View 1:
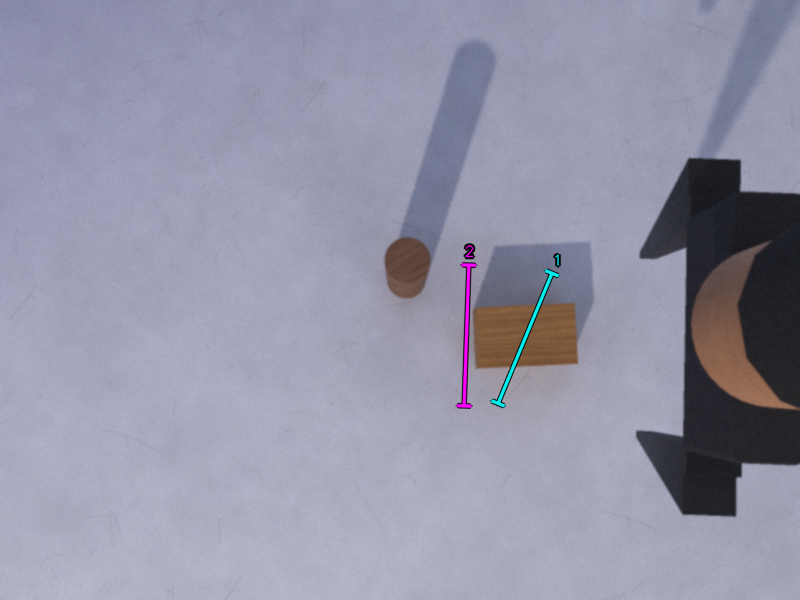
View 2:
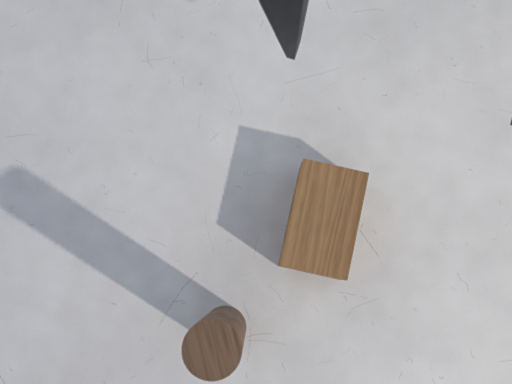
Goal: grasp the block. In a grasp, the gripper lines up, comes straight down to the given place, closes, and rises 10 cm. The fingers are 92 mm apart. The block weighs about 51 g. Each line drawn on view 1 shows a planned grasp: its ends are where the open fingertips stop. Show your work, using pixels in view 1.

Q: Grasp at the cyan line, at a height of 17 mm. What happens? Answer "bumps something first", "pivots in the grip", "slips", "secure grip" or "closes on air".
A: Open fingertips: [498, 403] and [551, 273]
Way in: clear.
The fingers overlap it by 18 mm from their tips.
Width at the pads: 47 mm
Once gripped, the pads press on it about 20° from head-on.
Weight: about 51 g
Center of mass: [523, 336], 1 mm horizontally from the middle of where it's gripped
The pads can hold that.
Answer: secure grip
